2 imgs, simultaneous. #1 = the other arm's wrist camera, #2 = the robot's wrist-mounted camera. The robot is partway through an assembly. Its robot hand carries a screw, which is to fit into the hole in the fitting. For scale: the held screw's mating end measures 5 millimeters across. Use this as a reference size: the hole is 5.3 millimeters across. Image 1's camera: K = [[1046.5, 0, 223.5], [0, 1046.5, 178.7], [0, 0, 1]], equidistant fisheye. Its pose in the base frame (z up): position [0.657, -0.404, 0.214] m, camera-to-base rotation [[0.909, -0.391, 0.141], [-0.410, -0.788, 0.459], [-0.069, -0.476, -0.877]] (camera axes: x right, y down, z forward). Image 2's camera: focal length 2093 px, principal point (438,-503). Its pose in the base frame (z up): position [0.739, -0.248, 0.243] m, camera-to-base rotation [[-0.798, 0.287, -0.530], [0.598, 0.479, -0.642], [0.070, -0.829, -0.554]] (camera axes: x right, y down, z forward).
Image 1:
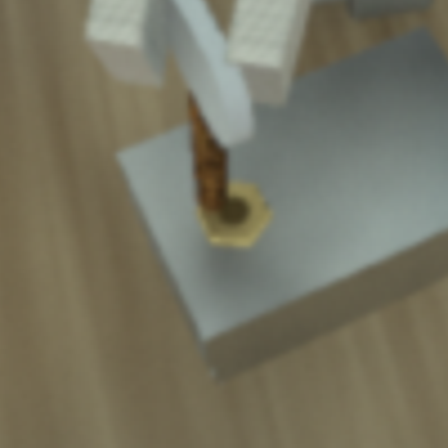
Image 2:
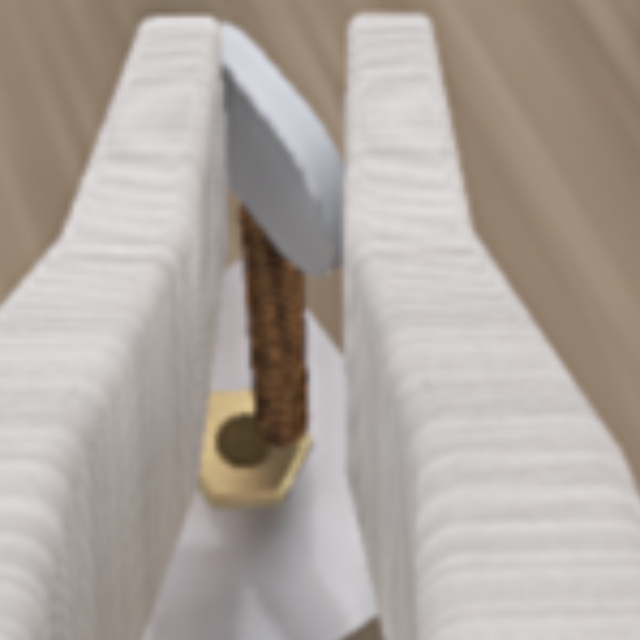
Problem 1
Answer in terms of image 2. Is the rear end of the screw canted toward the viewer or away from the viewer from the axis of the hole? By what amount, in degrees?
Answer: 0 degrees
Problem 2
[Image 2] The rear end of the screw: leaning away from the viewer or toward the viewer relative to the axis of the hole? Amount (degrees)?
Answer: 0 degrees
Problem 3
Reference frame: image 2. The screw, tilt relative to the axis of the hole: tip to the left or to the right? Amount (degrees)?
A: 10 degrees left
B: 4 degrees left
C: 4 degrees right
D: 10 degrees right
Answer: C
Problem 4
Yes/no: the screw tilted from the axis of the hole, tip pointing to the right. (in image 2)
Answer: yes
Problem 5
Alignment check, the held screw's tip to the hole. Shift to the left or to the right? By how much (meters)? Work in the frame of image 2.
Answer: left, 0.0032 m
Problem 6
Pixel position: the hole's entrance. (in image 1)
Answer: (233,210)
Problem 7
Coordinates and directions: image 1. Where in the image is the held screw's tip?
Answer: (211,199)
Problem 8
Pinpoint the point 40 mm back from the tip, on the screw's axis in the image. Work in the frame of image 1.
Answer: (205,44)
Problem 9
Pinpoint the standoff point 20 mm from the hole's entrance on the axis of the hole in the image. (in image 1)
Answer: (224,144)
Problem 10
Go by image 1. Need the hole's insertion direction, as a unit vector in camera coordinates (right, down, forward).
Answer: [0.07, 0.48, 0.88]
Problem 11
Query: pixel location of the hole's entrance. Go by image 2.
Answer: (244,440)
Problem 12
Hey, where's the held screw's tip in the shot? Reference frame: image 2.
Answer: (282,423)
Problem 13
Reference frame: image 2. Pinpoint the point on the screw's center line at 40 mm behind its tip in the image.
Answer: (264,114)
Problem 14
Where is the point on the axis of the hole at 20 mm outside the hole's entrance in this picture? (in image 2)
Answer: (249,298)
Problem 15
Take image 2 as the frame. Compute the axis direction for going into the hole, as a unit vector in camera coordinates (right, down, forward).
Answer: [-0.07, 0.83, 0.55]
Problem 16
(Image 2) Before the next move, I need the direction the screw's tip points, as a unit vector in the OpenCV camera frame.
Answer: [-0.01, 0.83, 0.56]
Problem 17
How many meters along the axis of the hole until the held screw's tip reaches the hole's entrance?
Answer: 0.0028 m
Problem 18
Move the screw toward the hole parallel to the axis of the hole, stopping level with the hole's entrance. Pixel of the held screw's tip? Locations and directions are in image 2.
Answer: (281,441)
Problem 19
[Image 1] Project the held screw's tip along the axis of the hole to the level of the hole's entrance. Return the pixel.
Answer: (213,207)
